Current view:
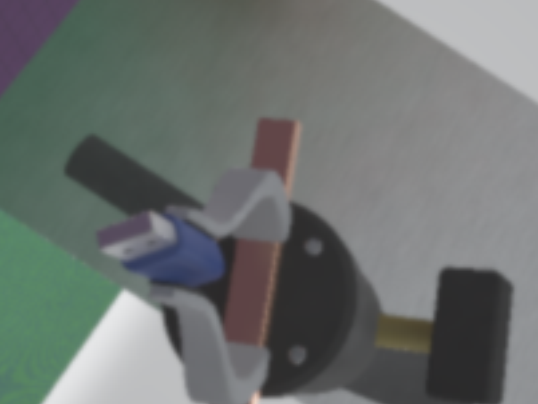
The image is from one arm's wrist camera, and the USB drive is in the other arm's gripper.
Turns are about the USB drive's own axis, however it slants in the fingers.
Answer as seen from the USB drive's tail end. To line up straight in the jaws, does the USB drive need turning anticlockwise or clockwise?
anticlockwise
